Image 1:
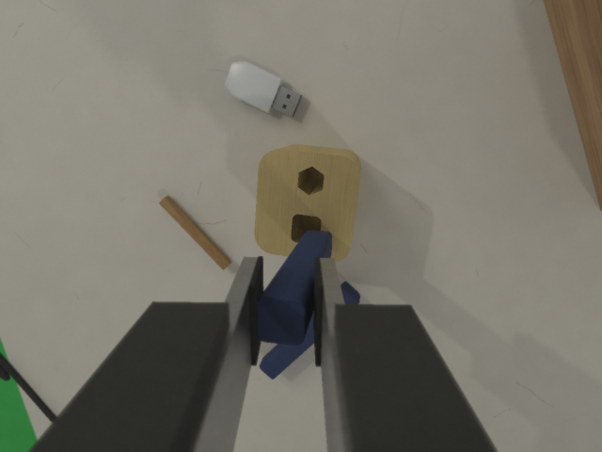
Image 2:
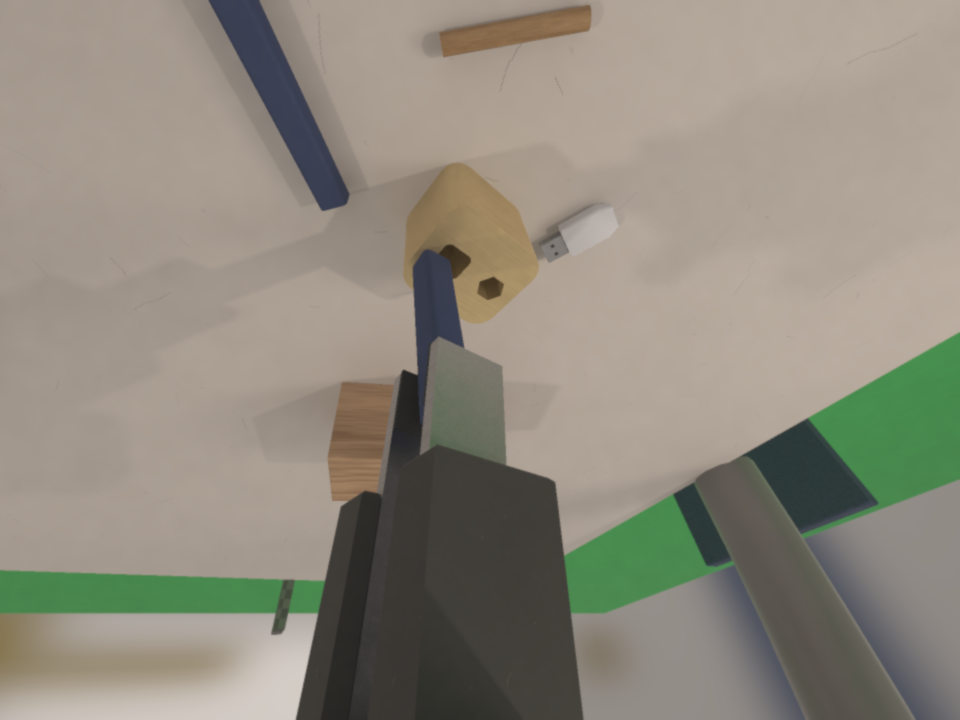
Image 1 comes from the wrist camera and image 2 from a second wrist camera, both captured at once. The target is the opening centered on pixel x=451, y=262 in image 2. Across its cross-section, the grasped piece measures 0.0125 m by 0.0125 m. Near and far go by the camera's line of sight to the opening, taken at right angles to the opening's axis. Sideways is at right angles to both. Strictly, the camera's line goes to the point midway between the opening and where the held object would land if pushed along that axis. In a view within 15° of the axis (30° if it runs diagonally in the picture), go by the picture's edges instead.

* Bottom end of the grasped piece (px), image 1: (318, 244)
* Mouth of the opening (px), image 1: (305, 229)
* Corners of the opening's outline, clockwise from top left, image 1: (292, 213), (322, 217), (318, 245), (290, 241)
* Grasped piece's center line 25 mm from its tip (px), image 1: (309, 261)
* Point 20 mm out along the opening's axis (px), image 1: (298, 243)
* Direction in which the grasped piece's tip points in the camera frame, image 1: [0.17, -0.21, 0.96]
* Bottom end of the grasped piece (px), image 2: (431, 265)
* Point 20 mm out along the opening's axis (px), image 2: (454, 291)
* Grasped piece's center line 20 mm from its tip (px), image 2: (434, 295)
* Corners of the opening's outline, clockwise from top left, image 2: (448, 241), (473, 259), (454, 281), (429, 264)
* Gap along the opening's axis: 0.5 mm
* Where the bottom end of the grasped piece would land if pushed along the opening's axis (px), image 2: (431, 265)
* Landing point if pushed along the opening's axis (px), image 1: (318, 243)
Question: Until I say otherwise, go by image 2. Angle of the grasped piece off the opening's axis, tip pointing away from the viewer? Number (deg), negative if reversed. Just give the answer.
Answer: -1
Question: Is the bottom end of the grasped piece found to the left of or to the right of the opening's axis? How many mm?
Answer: 8.3 mm left
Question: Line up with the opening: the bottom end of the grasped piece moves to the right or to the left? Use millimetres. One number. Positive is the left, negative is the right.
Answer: -8.3
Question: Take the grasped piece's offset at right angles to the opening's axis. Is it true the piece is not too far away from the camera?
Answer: No
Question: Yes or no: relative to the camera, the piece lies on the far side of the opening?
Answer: Yes
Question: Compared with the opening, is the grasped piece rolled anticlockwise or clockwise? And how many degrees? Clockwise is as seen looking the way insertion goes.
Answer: 5 degrees anticlockwise
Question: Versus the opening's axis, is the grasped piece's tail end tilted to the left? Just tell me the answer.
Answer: No
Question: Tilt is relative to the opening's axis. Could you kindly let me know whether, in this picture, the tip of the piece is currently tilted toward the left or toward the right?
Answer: The tip is tilted toward the left.
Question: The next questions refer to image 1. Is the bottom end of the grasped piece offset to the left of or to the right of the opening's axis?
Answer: Right
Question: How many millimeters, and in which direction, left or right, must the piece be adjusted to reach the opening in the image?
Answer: 7.6 mm, left
